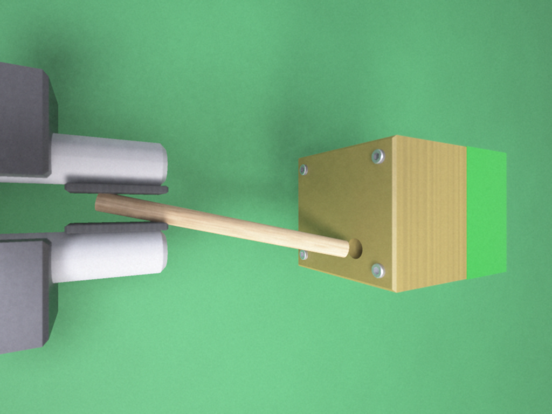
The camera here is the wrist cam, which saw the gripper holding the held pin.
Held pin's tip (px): [344, 249]
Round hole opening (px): [354, 248]
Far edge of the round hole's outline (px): [347, 249]
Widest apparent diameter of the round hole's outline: 21 px
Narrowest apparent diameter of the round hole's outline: 14 px
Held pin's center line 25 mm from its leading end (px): [270, 234]
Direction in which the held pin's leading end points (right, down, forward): [0.95, 0.21, 0.24]
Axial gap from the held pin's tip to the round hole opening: 4 mm
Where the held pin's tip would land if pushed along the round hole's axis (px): [353, 248]
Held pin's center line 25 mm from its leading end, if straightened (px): [277, 254]
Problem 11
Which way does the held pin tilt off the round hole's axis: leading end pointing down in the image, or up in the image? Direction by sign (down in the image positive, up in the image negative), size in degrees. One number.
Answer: 14
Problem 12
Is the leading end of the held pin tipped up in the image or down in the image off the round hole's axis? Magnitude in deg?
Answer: 14° down
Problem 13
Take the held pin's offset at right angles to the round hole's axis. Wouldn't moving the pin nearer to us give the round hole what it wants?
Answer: Yes
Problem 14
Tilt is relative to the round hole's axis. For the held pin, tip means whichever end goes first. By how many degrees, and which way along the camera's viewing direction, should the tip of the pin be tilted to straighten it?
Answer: 14° away from the camera
